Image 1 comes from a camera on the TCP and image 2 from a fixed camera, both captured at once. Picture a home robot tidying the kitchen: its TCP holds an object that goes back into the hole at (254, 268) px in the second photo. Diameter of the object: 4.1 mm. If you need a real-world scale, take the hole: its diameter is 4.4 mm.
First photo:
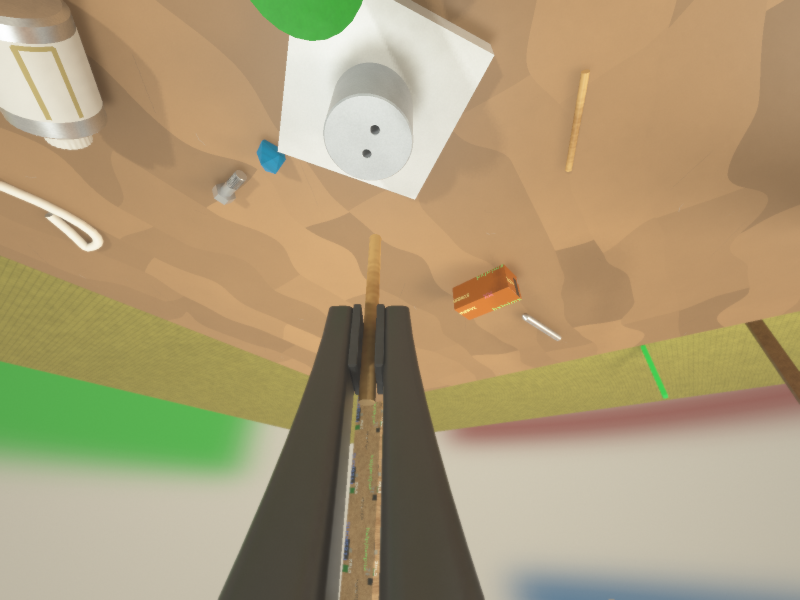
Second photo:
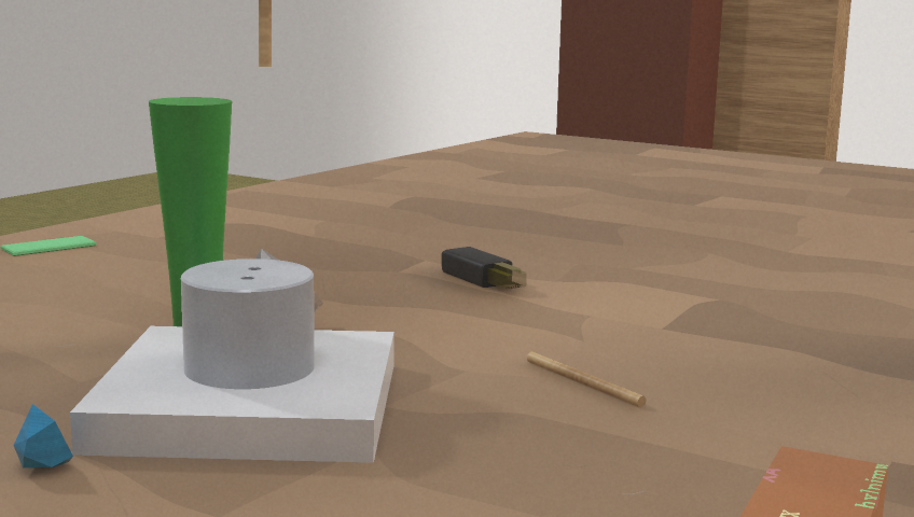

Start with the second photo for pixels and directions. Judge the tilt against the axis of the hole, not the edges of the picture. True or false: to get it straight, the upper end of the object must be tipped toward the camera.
True
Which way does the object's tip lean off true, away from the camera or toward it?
Toward
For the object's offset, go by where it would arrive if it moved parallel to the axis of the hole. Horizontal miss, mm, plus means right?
4.5 mm
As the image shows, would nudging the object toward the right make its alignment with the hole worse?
Yes
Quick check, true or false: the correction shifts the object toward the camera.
False
